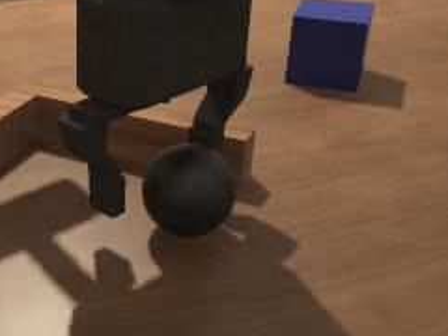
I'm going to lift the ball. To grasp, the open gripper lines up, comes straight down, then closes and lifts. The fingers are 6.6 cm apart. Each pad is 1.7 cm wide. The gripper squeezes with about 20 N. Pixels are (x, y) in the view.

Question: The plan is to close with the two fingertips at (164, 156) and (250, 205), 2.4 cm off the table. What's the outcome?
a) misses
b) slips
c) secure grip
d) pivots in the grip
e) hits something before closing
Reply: c
